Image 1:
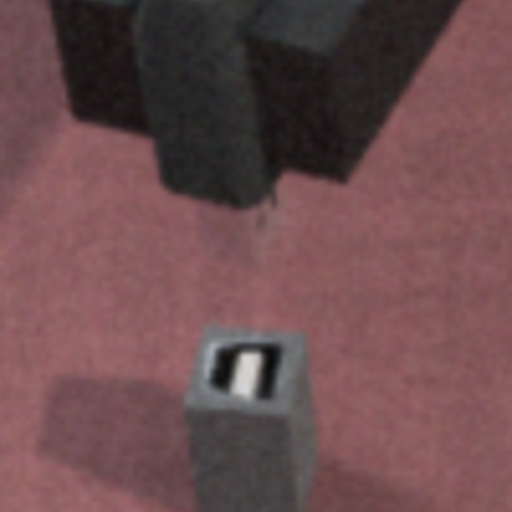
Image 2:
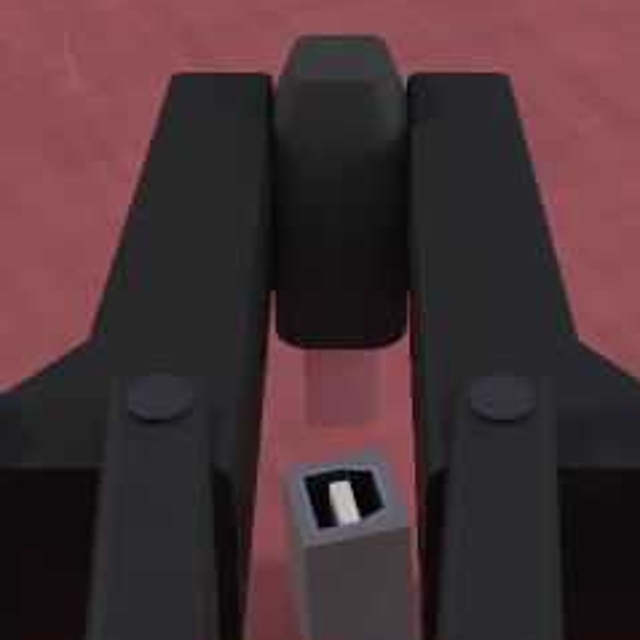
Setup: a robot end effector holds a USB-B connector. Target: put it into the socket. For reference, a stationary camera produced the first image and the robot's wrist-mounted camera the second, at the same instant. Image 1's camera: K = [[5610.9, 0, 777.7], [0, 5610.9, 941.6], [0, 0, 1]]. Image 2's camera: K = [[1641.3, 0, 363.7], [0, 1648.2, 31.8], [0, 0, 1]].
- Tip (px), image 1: [243, 239]
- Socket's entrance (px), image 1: [245, 369]
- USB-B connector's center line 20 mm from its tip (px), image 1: [221, 109]
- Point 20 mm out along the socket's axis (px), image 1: [230, 245]
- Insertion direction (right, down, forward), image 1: [0.00, 0.60, 0.80]
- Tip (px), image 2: [342, 403]
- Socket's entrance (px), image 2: [344, 496]
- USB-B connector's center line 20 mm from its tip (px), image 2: [340, 243]
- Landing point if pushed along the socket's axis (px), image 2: [348, 523]
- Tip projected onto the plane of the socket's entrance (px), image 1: [255, 343]
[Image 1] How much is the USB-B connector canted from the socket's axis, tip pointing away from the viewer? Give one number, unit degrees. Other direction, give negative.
-0.4
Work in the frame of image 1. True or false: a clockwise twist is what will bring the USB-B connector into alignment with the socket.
False
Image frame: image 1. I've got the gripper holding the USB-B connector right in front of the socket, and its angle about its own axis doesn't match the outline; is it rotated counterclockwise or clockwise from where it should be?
It's rotated 13.6° clockwise from where it should be.
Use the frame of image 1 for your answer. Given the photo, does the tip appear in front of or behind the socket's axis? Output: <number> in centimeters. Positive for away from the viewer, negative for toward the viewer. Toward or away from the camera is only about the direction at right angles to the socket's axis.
0.4
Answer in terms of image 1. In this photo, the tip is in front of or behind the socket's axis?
Behind
